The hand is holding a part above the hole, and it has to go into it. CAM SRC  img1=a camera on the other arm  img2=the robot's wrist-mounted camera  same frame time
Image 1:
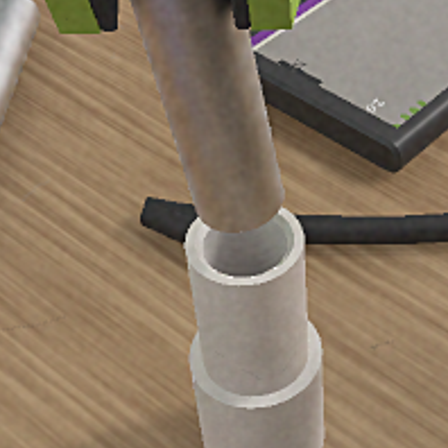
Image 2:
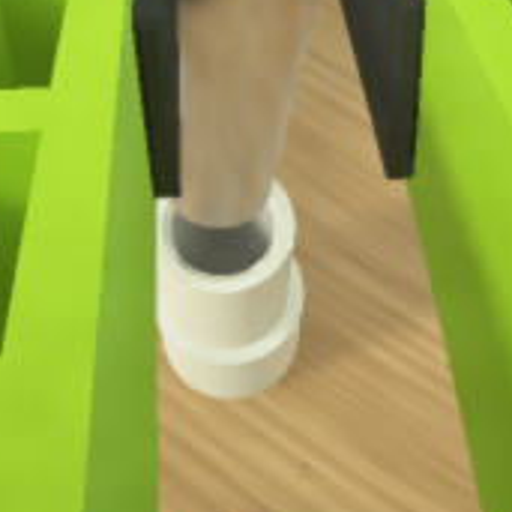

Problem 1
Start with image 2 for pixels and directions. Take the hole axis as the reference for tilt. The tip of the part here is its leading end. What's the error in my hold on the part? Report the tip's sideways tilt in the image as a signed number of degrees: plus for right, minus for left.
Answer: -6°
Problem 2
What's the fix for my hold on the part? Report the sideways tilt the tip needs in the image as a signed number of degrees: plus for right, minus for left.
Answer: 6°
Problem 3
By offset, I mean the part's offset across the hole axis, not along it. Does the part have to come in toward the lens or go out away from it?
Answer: in
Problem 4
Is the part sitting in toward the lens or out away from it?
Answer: out
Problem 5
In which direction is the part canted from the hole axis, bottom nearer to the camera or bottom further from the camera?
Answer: nearer
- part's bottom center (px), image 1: (239, 199)
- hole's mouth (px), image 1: (244, 240)
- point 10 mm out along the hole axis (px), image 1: (239, 187)
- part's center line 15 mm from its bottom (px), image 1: (217, 113)
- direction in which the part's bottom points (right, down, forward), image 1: [0.09, 0.65, 0.75]
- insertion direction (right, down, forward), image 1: [-0.01, 0.70, 0.72]
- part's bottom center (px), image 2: (217, 178)
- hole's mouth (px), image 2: (222, 224)
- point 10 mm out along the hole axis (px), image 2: (219, 189)
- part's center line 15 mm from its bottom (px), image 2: (229, 102)
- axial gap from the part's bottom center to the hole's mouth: 9 mm
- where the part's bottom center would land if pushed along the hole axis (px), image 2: (220, 212)
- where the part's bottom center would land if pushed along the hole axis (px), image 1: (244, 248)
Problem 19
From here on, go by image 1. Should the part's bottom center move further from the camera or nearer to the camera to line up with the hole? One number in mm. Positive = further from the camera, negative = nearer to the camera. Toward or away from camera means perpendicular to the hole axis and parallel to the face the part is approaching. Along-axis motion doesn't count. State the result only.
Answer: 2
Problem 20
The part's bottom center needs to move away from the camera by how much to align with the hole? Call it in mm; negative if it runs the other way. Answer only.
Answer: 2
